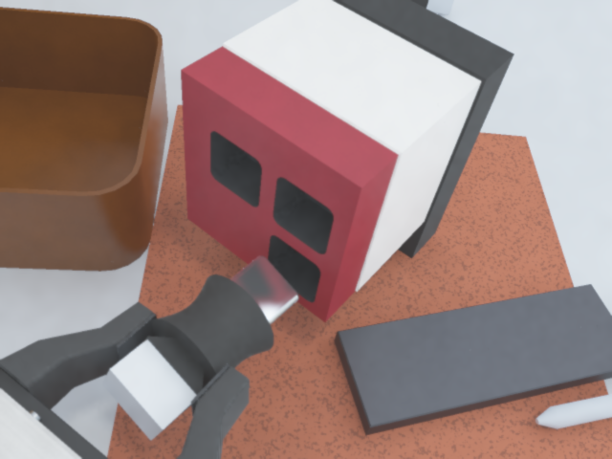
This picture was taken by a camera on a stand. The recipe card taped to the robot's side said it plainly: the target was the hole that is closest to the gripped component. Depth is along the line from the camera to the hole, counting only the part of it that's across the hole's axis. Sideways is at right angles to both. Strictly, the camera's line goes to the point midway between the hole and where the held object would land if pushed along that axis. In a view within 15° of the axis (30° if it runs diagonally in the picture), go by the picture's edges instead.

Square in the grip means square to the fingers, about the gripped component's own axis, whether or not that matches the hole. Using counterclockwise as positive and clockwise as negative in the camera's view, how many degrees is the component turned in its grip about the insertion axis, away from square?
-24.4°
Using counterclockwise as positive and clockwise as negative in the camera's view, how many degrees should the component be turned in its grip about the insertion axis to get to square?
+24.4°
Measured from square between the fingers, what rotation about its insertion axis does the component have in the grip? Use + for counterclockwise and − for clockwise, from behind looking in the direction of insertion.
-24.4°
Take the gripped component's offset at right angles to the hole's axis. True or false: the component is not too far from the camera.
False
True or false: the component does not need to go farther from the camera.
True
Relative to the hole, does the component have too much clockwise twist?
Yes.
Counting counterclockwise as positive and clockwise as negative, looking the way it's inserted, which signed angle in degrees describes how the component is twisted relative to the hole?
-19.2°
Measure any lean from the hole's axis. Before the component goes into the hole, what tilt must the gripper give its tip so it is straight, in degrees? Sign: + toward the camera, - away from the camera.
+2.8°
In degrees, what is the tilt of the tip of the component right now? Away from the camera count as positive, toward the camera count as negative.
+2.8°
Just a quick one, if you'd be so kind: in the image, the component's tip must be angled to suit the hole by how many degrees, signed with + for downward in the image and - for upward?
-1.6°
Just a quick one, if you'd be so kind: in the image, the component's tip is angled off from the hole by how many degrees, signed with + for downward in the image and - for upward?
+1.6°
